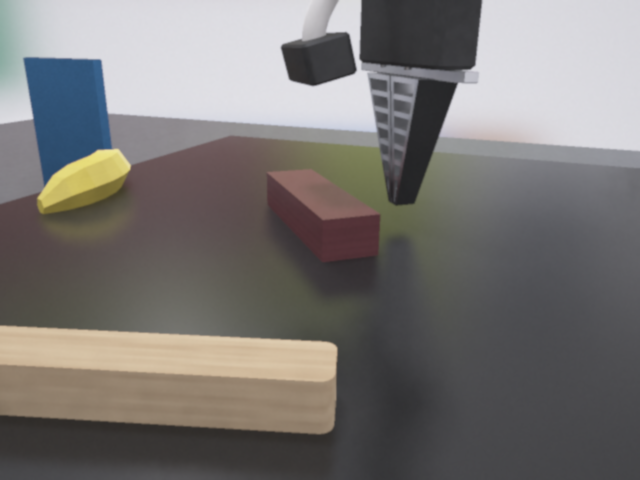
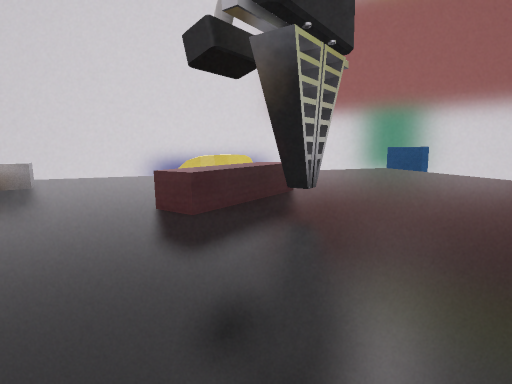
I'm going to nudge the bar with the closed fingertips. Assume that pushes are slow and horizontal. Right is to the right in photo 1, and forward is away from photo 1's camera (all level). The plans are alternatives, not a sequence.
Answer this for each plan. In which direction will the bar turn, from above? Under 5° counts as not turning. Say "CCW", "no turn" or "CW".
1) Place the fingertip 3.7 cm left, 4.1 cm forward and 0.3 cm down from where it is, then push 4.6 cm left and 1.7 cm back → CCW
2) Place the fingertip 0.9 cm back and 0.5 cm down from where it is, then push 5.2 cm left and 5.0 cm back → CW
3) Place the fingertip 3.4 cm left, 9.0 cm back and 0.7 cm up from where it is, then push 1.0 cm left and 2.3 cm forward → no turn
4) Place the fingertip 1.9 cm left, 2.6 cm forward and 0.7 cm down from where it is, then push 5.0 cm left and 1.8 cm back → CCW
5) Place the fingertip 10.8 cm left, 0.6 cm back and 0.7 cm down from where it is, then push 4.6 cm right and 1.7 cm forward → CW
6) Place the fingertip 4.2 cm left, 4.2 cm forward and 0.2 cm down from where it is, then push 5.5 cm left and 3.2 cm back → CCW
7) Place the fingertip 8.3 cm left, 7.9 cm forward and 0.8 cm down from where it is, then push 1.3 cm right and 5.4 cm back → no turn
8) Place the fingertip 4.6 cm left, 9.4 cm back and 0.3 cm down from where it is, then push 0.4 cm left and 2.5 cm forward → no turn
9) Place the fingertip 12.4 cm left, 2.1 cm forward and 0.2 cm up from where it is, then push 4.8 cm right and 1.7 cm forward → CW
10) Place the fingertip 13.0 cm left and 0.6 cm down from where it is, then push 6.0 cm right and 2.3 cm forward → CW
